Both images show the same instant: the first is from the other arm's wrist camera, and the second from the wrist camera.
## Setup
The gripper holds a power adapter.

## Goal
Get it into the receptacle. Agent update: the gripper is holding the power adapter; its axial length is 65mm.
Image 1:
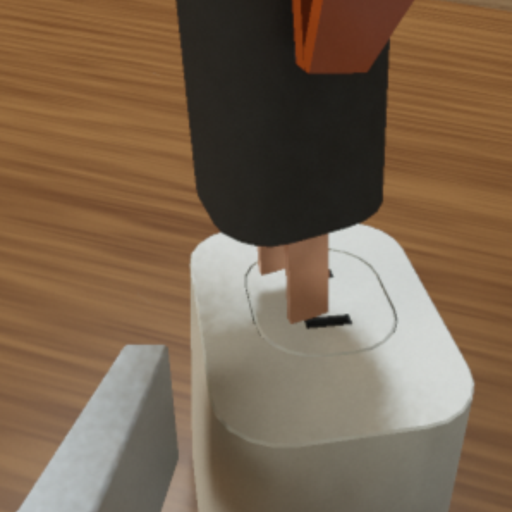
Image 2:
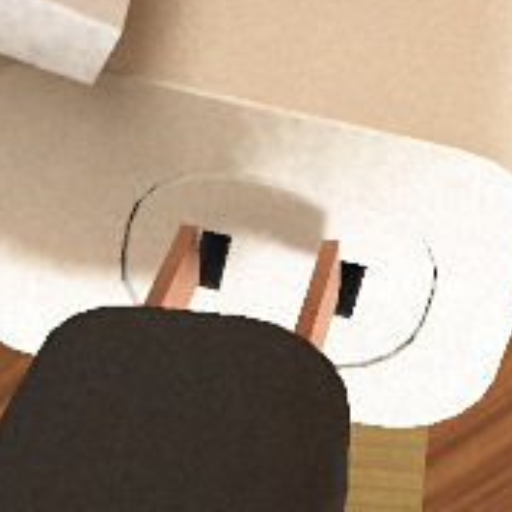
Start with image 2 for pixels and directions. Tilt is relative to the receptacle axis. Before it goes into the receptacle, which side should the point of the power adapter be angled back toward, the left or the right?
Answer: It should be angled back toward the left.
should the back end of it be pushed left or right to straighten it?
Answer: right
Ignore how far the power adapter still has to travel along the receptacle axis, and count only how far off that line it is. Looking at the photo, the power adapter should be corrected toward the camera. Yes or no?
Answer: No
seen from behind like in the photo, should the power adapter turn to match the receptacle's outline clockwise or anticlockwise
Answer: clockwise
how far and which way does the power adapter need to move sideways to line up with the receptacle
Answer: 1.9 mm right
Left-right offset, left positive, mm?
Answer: 1.9 mm
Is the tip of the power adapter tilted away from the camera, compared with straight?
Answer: Yes
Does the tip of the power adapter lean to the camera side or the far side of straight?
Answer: It leans to the far side, by 5°.
